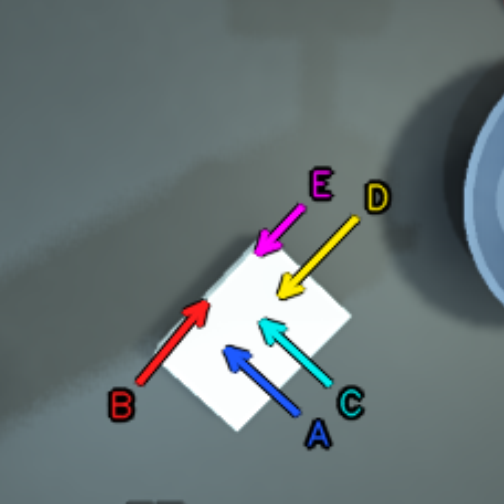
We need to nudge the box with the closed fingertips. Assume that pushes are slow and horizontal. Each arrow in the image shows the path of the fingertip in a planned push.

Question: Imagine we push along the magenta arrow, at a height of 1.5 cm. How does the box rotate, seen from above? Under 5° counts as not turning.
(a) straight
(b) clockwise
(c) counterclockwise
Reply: c
